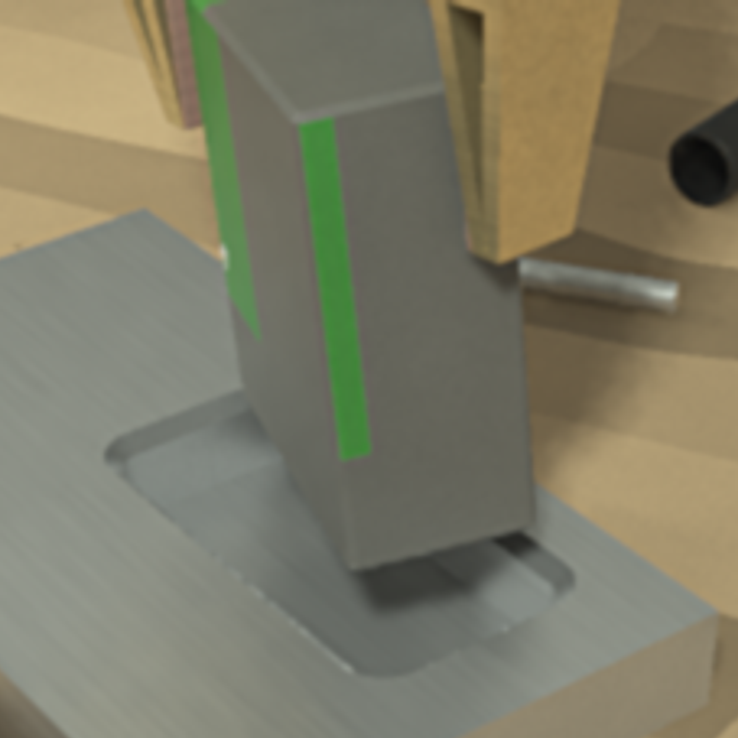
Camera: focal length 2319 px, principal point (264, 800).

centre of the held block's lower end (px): (380, 457)
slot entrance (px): (330, 514)
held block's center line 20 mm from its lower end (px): (362, 292)
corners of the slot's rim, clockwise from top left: (109, 450), (292, 378), (571, 584), (375, 674)
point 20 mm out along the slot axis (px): (328, 358)
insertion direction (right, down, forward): [0.03, 0.75, 0.66]
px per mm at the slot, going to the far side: 5.1
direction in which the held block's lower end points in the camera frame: [0.13, 0.80, 0.59]
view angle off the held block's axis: 62.0 degrees
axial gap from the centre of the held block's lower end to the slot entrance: 3 mm
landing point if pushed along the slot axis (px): (380, 482)
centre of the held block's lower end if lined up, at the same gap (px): (330, 488)

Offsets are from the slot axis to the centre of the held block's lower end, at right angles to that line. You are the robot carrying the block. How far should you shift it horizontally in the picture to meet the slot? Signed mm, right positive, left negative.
-6 mm

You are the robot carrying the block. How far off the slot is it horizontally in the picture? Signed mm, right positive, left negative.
+6 mm

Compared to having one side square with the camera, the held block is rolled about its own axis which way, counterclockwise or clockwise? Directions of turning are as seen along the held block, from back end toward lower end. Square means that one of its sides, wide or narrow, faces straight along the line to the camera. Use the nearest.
counterclockwise

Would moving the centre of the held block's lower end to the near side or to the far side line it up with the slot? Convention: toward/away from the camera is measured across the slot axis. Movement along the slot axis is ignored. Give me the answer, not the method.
near side

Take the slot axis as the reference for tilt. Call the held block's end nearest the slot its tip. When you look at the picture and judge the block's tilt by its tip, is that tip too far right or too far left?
The tip is too far right.

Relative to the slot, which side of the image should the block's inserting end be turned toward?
Left

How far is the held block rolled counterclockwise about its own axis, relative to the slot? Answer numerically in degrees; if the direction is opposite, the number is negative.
-19.3

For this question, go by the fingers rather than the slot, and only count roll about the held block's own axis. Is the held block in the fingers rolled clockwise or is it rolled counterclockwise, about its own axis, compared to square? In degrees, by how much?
19.3 degrees clockwise

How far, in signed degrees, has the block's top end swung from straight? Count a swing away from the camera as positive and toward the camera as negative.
+5.1°

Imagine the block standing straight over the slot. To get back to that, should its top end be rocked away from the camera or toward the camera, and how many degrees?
Toward the camera, 5.1 degrees.
